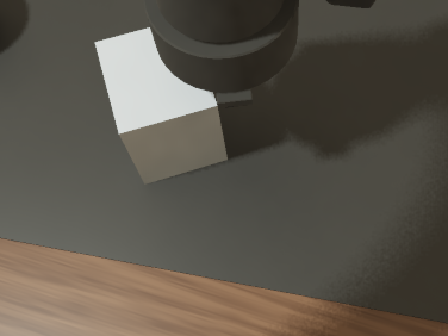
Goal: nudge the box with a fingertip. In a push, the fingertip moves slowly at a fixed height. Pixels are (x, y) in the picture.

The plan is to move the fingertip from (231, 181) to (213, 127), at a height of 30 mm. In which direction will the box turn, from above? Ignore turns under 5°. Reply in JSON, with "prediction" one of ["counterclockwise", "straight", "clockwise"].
{"prediction": "counterclockwise"}
